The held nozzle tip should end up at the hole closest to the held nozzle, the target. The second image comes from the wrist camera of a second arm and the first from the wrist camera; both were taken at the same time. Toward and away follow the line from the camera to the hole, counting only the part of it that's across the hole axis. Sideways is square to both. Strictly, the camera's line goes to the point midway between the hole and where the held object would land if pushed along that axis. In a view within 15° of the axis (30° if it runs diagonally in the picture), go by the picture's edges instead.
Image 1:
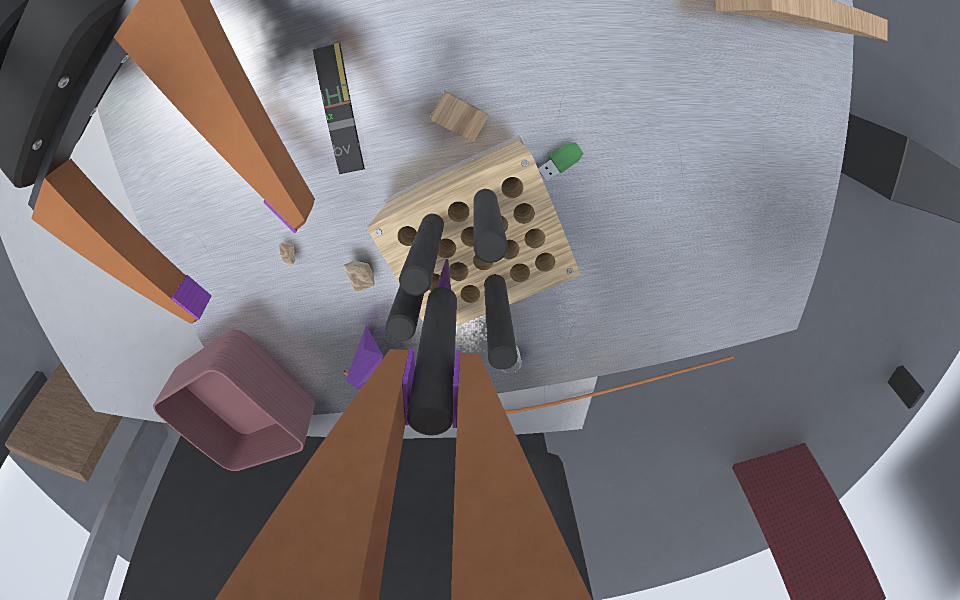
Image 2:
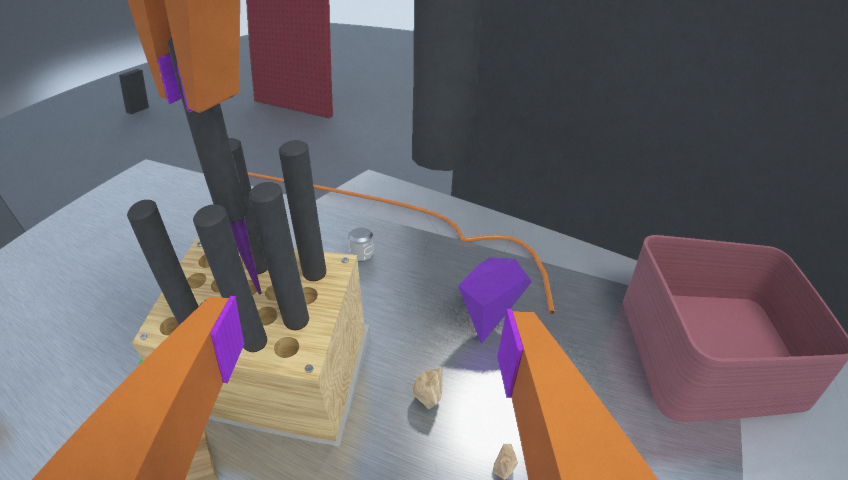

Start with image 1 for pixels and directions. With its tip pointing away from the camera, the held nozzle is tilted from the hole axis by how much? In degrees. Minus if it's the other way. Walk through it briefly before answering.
Tip at [446, 260]
50 mm back along its center line: [442, 300]
If it were straight, that would be at [440, 302]
The difference has a component of 2.4 px towards the camera
At about 1.95 px/mm, that's 2.4 / 1.95 = 1.2 mm
Its back end leans asin(1.2 / 50) = 1° that way, so its tip points away from the camera
=> +1
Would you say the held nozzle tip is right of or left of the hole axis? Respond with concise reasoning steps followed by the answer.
Tip at [446, 260], hole at [445, 248]
Gap along the axis ≈ 14.4 mm
Pushed straight in, it lands at [448, 251]
Its miss has a component of 3.0 px right
Scale that way ≈ 1.68 px/mm
Offset = 3.0 / 1.68 = 1.8 mm
=> right
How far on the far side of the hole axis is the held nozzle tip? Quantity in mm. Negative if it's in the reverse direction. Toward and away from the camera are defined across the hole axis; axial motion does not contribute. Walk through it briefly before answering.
Image 1: tip at [446, 260], hole at [445, 248]
Image 2: tip at [260, 293], hole at [265, 315]
Let g be the gap along the axis, d the offset away from image 1's camera, and s the offset to the right in image 1
s ≈ 1.8 mm
In image 1 it looks 6.5 mm out along the axis: 0.36 g + 0.93 d - 0.01 s = 6.5
In image 2 it looks 11.4 mm out along the axis: 0.67 g + 0.25 d + 0.69 s = 11.4
Solving: g = 14.7 mm, d = 1.3 mm
=> +1.3
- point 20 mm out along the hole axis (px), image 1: [443, 261]
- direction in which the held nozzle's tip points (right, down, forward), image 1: [-0.03, -0.45, 0.89]
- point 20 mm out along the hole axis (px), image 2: [256, 289]
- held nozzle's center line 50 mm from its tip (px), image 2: [232, 213]
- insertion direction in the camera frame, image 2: [-0.02, 0.74, 0.67]
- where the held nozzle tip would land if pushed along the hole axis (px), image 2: [266, 312]
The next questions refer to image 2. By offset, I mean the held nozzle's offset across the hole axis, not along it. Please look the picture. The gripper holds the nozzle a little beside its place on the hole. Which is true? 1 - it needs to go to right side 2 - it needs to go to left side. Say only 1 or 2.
2
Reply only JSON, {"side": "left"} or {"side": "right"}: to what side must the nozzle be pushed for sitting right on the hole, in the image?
{"side": "left"}
